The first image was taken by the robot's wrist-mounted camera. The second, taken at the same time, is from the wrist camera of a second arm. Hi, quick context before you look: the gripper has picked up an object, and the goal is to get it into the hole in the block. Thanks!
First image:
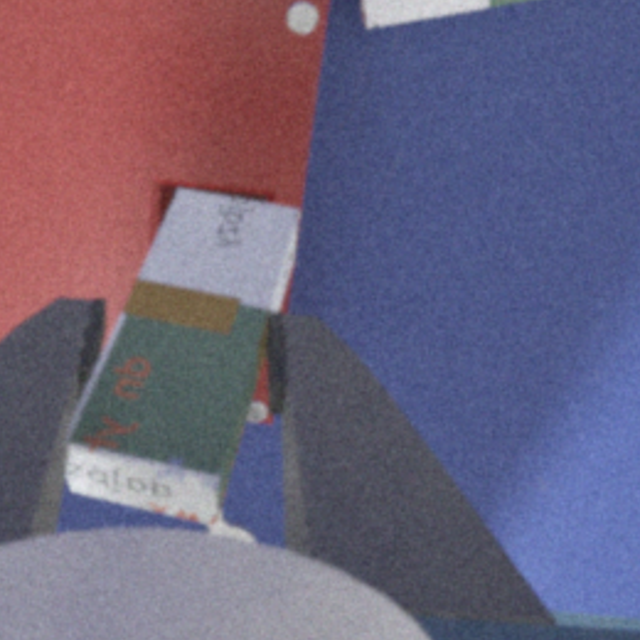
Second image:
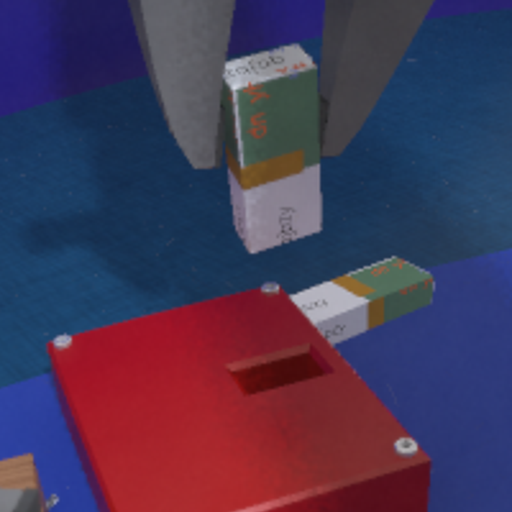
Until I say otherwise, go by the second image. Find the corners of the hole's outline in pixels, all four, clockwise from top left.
(231, 366), (307, 347), (327, 370), (248, 391)

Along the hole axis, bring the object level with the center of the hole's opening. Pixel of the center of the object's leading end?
(283, 338)

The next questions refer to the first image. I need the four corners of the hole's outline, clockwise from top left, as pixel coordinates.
(158, 186), (267, 197), (260, 256), (156, 245)

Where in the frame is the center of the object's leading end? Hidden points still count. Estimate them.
(237, 222)

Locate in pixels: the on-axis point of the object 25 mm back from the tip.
(205, 309)

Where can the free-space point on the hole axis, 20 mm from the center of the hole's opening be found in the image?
(201, 254)

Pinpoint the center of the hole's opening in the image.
(210, 222)

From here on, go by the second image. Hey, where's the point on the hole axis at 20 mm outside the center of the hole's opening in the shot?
(276, 314)

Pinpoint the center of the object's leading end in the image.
(278, 230)

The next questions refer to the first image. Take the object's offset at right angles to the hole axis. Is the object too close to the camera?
Yes.

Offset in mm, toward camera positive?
17.7 mm

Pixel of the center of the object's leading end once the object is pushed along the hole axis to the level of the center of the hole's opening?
(249, 160)

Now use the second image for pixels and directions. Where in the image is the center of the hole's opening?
(279, 368)

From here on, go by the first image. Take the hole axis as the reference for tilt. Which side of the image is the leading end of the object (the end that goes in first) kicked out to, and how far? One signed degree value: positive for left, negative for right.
-5.5°

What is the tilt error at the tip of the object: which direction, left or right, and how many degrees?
Right, 5.5°

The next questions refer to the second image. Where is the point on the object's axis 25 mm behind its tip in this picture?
(273, 171)

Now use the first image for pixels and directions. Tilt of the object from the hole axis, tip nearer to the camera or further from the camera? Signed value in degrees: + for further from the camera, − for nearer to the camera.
-18.9

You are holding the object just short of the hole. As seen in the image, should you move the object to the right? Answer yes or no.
No

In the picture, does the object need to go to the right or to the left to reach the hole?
It needs to go to the left.

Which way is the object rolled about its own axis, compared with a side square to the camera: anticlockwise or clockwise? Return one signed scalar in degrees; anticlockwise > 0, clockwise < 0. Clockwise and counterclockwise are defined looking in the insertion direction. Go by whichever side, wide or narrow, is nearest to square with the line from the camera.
+13.5

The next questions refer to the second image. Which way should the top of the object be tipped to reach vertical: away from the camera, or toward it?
away

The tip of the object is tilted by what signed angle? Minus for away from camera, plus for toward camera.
-19.6°
